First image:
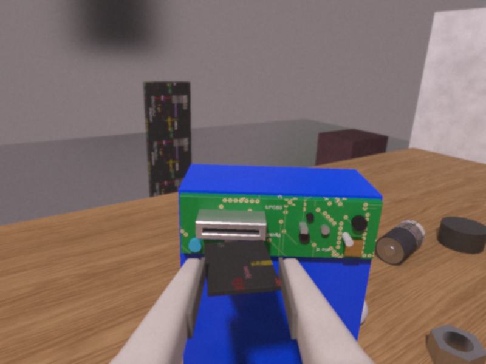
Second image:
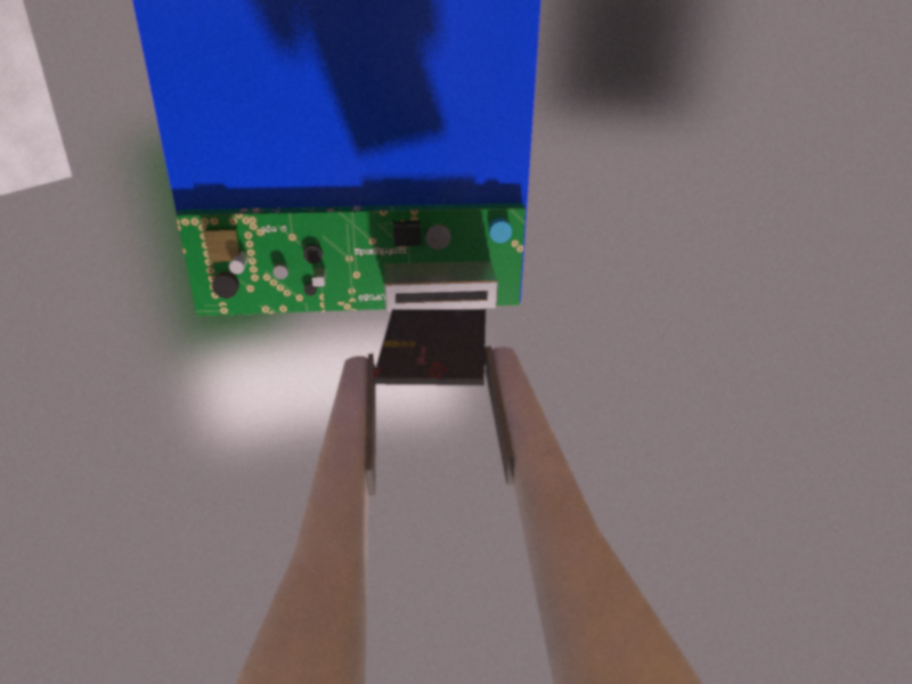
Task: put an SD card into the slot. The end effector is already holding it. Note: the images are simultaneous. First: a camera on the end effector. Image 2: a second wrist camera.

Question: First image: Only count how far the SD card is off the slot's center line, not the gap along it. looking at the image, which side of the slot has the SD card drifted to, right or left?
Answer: right
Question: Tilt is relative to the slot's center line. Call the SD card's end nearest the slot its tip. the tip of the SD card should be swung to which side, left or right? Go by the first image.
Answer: right
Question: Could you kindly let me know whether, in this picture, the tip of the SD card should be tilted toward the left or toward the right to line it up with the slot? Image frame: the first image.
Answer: The tip should be tilted toward the right.
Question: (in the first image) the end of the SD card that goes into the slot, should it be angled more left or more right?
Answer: right
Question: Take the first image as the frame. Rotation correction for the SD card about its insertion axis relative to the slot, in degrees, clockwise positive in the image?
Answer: +1.9
